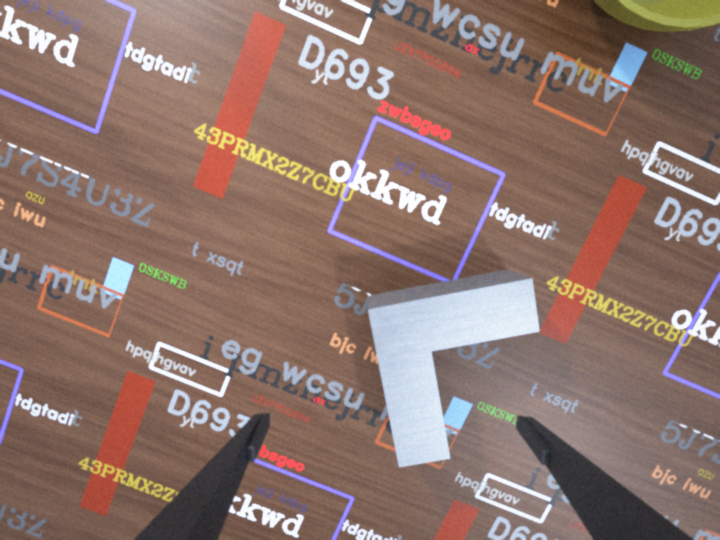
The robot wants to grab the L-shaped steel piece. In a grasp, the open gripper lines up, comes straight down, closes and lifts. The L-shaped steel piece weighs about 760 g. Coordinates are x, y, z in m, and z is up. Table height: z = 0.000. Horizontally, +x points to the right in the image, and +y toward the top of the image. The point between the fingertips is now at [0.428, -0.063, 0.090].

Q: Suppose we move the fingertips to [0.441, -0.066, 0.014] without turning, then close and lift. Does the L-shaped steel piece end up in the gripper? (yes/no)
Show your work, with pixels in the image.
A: Open fingertips: [330, 346] and [481, 347]
Their height above the table: 0.014 m
Way in: clear.
The fingers overlap it by 0.015 m from their tips.
Width at the pads: 0.026 m
Once gripped, the pads press on it about 10° from head-on.
Weight: about 760 g
Center of mass: [431, 348], 0.017 m horizontally from the middle of where it's gripped
The pads can hold that.
Answer: yes
